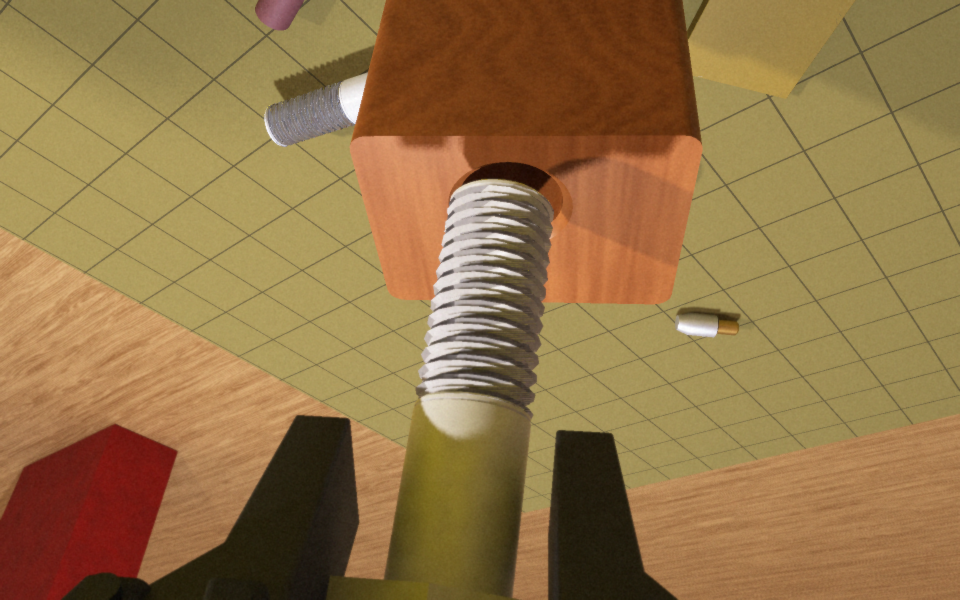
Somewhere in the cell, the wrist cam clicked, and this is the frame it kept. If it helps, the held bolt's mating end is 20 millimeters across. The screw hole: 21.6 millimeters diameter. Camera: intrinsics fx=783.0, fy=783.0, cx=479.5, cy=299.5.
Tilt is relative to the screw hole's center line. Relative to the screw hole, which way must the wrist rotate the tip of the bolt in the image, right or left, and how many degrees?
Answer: Left, 3 degrees

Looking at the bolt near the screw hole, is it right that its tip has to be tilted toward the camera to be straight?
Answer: No

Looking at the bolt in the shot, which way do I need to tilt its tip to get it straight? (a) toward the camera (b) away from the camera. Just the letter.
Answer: b

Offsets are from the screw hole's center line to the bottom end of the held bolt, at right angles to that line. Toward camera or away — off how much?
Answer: 12.0 mm toward the camera.

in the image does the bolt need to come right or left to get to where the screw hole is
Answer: right

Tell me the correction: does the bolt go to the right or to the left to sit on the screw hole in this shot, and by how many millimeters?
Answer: To the right, 1.7 millimeters

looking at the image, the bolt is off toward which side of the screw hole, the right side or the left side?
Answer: the left side
